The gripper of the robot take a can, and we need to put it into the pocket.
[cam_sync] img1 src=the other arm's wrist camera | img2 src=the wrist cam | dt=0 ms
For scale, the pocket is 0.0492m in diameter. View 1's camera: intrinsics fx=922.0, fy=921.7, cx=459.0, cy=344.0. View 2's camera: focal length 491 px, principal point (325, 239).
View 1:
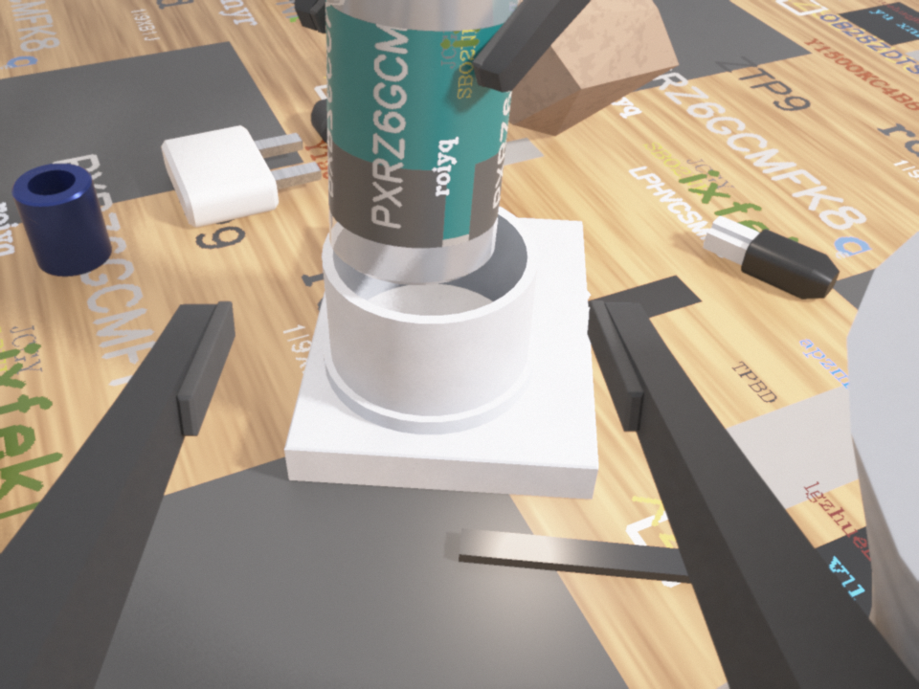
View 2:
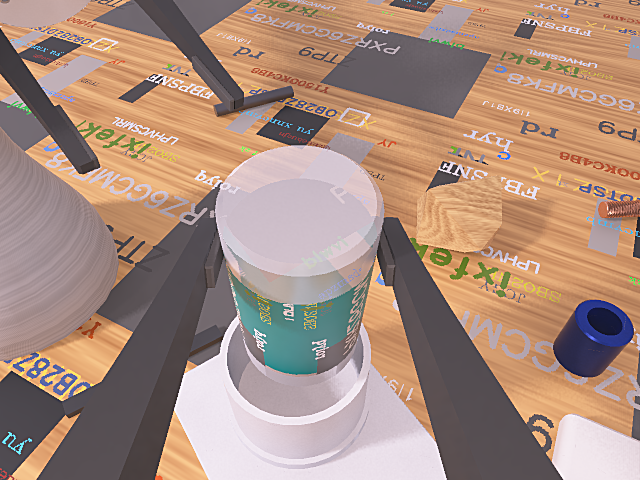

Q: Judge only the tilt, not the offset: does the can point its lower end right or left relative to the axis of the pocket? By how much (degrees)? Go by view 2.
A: 1° left
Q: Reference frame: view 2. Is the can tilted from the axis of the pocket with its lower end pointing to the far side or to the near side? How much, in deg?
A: 7° to the far side
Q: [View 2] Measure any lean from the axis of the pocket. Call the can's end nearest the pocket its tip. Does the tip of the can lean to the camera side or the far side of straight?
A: It leans to the far side, by 7°.
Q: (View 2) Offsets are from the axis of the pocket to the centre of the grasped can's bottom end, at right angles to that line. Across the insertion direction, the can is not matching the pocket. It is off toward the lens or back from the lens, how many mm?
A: Back from the lens, 4.6 mm.
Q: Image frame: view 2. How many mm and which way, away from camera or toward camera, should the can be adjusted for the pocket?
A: 4.6 mm toward the camera.
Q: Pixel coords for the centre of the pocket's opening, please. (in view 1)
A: (430, 251)
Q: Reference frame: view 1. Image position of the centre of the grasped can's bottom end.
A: (412, 244)
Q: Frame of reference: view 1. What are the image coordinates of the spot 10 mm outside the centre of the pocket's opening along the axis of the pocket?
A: (430, 219)
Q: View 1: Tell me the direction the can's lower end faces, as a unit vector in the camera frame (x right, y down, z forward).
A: [-0.07, 0.80, 0.60]
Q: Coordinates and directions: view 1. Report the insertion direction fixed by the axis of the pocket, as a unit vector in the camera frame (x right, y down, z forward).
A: [-0.03, 0.73, 0.69]
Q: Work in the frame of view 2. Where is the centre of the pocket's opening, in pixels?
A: (295, 350)
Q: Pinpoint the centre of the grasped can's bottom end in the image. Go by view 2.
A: (301, 332)
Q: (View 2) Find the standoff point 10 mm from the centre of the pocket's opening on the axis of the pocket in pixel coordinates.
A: (294, 335)
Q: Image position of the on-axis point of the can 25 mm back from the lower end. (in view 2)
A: (300, 299)
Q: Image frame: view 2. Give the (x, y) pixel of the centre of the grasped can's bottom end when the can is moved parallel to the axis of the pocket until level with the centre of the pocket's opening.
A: (301, 338)
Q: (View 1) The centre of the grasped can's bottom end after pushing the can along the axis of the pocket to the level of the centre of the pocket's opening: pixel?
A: (412, 257)
